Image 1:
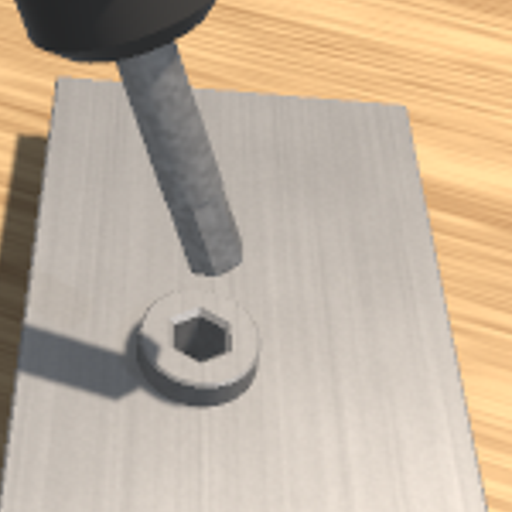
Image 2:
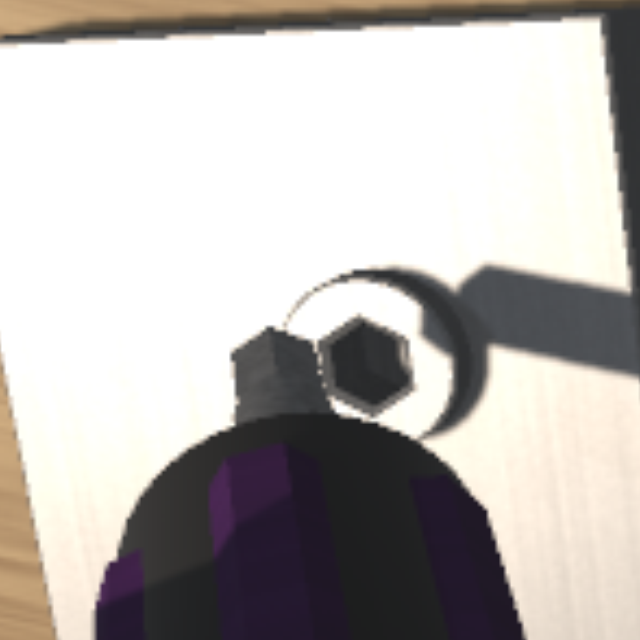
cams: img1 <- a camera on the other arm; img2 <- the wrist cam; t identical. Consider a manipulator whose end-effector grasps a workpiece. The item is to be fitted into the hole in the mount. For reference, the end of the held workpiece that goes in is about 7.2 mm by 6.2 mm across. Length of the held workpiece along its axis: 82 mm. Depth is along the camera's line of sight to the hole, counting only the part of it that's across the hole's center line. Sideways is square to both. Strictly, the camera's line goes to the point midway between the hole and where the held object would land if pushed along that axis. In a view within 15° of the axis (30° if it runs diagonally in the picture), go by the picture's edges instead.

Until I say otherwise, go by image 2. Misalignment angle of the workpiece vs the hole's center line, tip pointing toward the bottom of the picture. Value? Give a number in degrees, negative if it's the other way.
-22

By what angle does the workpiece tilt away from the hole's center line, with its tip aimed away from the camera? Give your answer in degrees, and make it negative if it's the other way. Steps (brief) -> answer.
Tip at (276, 365)
30 mm back along its center line: (304, 540)
If it were straight, that would be at (96, 453)
The difference has a component of 105.0 px nearer to the camera
At about 13.92 px/mm, that's 105.0 / 13.92 = 7.5 mm
Its back end leans asin(7.5 / 30) = 14° that way, so its tip points further from the camera
Answer: +14
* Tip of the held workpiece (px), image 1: (218, 262)
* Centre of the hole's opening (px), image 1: (200, 334)
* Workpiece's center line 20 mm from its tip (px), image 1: (167, 116)
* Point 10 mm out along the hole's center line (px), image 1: (208, 281)
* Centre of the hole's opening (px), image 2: (366, 366)
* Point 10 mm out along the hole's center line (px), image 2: (323, 390)
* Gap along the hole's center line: 17.3 mm
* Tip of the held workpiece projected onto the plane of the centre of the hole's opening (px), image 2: (355, 326)
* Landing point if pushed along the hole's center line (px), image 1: (203, 357)

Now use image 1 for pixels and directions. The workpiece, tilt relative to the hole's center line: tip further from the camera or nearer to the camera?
Nearer

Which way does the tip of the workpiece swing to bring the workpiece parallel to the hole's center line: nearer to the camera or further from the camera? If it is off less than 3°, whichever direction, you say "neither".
Further

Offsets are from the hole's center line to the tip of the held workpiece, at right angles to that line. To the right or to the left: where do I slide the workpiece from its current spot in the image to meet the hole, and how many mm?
To the left, 0.9 mm

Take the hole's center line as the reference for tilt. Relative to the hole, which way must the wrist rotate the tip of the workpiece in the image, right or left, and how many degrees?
Left, 24 degrees

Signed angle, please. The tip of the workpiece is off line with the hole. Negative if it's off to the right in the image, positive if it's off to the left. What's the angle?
-24°
